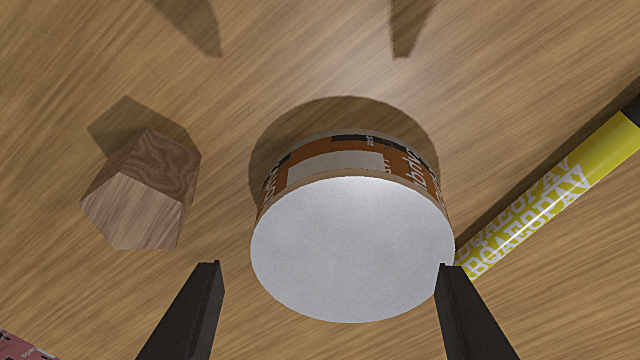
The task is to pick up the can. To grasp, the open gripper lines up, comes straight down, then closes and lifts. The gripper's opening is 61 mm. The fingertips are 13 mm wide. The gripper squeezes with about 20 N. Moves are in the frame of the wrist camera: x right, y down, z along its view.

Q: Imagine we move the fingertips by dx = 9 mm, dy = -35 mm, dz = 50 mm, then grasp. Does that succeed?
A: No.
